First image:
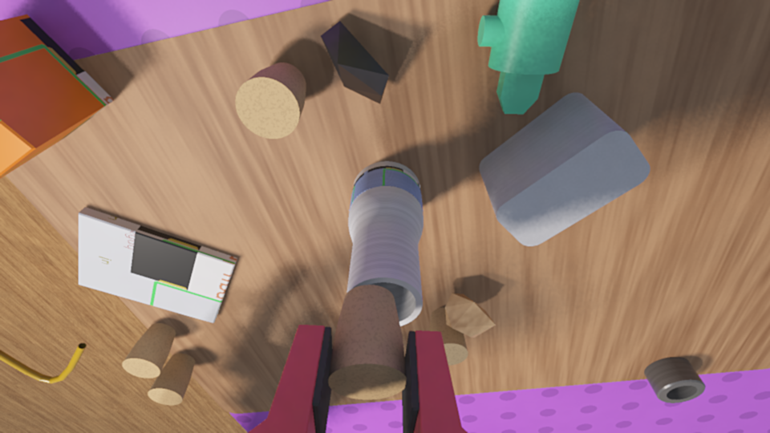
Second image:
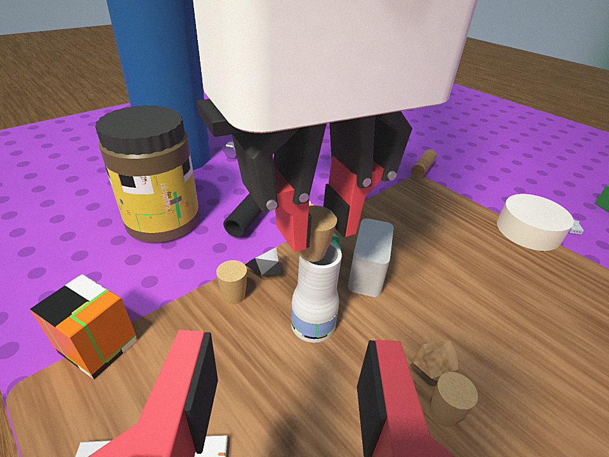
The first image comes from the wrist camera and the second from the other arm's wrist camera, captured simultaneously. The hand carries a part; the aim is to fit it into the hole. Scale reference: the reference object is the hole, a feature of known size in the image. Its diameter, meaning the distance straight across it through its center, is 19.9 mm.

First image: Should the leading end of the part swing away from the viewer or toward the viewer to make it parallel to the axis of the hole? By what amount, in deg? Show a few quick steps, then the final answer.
If it were straight, the part would be seen about 49° from end-on
It's seen about 54° from end-on
Its back end leans 54 - 49 = 5° away from the viewer, so its leading end points toward the viewer
So: 5° away

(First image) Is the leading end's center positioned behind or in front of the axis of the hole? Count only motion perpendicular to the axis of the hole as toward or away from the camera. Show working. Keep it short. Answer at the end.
The first image: leading end at (369, 300), hole at (384, 304)
The second image: leading end at (311, 251), hole at (320, 253)
Let g be the gap along the axis, d the offset away from the first image's camera, and s the offset to the right in the first image
s ≈ -4.7 mm
In the first image it looks -1.1 mm out along the axis: 0.77 g + 0.64 d + 0.02 s = -1.1
In the second image it looks 0.3 mm out along the axis: 0.74 g - 0.56 d + 0.38 s = 0.3
Solving: g = 0.9 mm, d = -2.6 mm
So: in front

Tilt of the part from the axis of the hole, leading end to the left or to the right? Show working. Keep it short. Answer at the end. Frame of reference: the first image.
Leading end at (369, 300)
20 mm back along its center line: (368, 362)
If it were straight, that would be at (365, 358)
The difference has a component of 2.6 px to the right
At about 3.75 px/mm, that's 2.6 / 3.75 = 0.7 mm
Its back end leans asin(0.7 / 20) = 2° that way, so its leading end points to the left
So: left
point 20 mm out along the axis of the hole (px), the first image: (382, 362)
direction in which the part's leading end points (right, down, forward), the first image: [-0.01, -0.67, 0.74]
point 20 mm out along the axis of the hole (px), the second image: (323, 225)
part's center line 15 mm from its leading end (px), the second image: (315, 232)
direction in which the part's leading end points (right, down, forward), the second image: [-0.12, 0.73, 0.67]
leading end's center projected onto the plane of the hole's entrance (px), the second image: (311, 252)
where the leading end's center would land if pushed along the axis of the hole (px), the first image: (369, 298)
